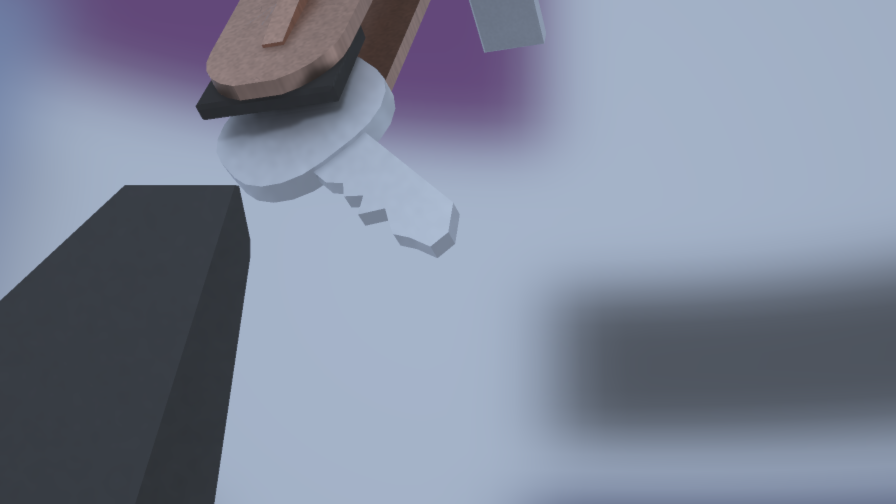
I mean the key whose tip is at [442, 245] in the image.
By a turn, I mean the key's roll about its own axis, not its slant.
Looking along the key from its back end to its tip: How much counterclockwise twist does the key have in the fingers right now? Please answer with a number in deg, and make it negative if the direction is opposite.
-7
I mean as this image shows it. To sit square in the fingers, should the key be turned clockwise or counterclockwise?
Clockwise
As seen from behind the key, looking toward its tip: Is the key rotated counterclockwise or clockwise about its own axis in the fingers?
Clockwise
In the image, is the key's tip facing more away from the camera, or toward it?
Toward
